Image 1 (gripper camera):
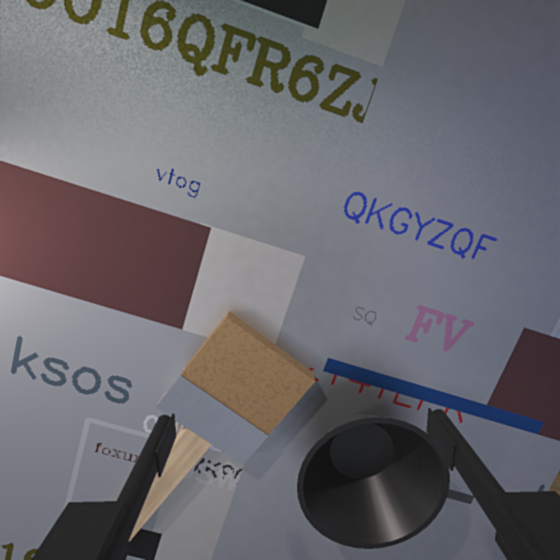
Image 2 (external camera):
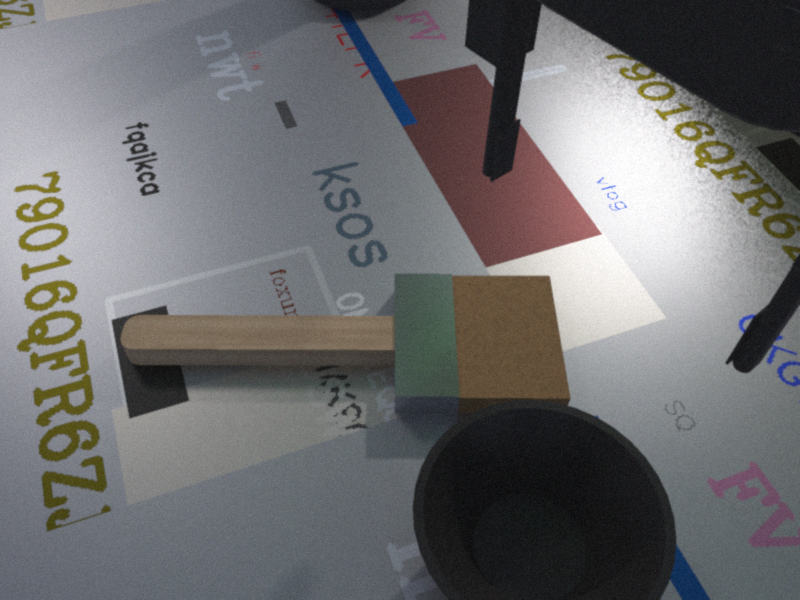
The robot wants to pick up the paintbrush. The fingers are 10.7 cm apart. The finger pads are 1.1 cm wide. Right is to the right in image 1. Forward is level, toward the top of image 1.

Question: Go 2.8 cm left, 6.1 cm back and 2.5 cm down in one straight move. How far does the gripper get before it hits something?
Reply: All the way
